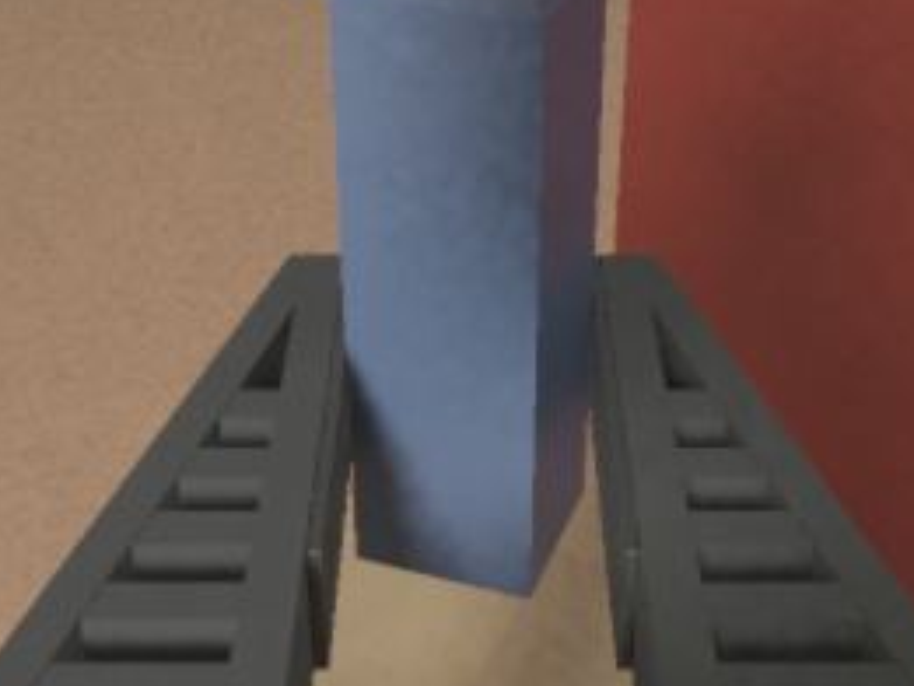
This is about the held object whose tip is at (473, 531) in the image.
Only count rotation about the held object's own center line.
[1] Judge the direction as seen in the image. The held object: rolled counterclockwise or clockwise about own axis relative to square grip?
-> Clockwise
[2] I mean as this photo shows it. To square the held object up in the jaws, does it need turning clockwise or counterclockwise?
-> Counterclockwise
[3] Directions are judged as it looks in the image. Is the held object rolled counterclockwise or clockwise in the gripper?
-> Clockwise
